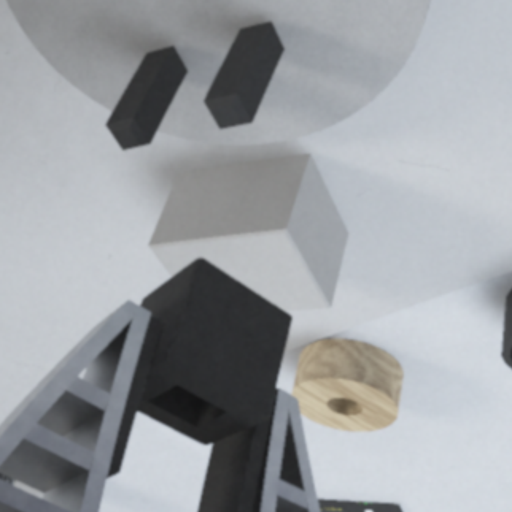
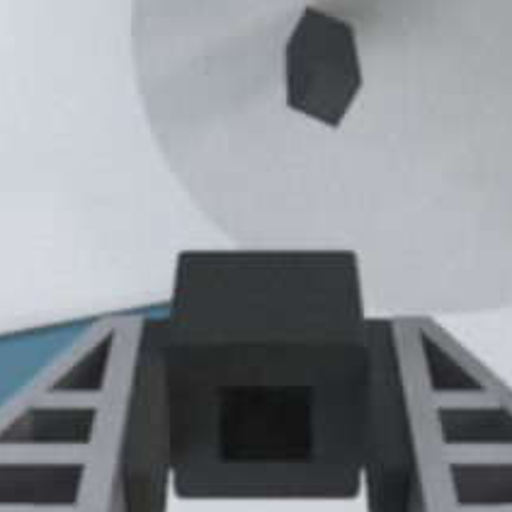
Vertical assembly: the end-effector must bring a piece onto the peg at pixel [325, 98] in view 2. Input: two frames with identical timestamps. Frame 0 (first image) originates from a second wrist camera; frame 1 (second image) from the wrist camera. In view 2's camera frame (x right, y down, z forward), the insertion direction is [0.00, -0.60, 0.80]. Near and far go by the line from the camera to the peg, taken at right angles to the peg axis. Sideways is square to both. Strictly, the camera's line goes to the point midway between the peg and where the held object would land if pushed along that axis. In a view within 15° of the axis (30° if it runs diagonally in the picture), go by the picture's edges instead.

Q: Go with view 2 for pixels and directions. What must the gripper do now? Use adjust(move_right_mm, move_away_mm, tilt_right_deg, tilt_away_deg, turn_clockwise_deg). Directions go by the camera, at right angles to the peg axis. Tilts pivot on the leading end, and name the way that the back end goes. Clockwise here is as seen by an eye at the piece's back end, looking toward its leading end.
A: adjust(7.7, -7.3, 0, 0, 26)
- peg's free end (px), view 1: [225, 116]
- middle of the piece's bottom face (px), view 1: [216, 307]
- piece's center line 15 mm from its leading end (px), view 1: [190, 396]
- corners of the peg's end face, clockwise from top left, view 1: [209, 109], [231, 105], [241, 123], [220, 127]
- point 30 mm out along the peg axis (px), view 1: [172, 245]
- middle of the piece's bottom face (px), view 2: [266, 324]
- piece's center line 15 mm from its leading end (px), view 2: [266, 413]
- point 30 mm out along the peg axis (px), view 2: [336, 206]
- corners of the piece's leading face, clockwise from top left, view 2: [176, 248], [357, 248], [350, 395], [182, 395]
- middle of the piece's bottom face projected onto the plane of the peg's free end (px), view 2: [266, 154]
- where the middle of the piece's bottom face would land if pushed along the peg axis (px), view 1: [281, 119]
